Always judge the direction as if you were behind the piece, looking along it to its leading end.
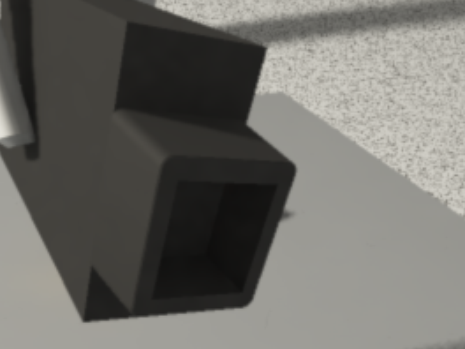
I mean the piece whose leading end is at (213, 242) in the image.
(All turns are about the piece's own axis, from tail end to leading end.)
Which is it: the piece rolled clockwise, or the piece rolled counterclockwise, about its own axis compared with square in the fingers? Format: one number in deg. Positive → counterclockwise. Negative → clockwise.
+14
